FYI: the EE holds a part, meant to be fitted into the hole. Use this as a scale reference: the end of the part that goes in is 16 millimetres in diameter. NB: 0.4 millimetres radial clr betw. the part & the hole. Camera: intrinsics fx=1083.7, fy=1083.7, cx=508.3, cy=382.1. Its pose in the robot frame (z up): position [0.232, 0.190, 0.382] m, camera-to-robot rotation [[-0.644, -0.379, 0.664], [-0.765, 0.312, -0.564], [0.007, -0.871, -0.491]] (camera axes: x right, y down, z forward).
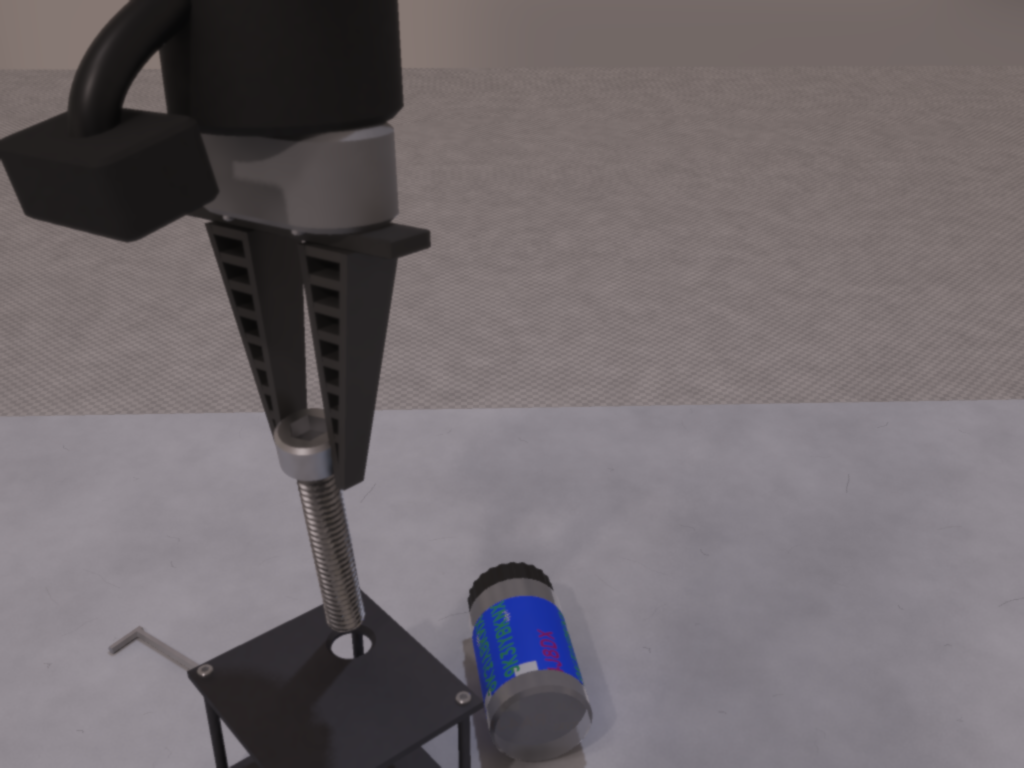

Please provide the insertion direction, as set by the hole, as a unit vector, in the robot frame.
[0.00, 0.00, -1.00]
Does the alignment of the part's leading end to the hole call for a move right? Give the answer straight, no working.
Yes
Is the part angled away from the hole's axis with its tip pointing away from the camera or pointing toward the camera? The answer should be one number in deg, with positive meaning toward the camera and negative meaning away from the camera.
-9
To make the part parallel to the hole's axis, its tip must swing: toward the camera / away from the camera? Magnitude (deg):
9° toward
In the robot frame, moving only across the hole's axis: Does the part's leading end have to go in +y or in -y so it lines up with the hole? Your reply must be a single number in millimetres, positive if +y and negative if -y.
-1
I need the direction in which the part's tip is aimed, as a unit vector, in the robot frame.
[0.10, -0.13, -0.99]
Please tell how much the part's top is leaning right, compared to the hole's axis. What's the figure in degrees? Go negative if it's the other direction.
-4
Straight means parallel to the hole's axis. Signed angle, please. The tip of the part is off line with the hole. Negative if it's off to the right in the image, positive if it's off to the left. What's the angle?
-4°
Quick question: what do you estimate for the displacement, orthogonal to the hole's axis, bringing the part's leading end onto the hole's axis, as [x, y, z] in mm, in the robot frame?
[-0.8, -1.0, 0.0]
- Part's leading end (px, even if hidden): (345, 618)
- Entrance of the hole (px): (351, 641)
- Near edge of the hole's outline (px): (352, 655)
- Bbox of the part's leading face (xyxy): [328, 604, 363, 632]
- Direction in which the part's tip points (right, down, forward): [0.03, 0.78, 0.62]
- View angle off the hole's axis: 48°
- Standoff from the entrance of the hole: 12 mm
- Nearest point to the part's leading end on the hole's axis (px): (349, 618)
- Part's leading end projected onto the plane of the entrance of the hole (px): (347, 641)
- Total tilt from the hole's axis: 10°
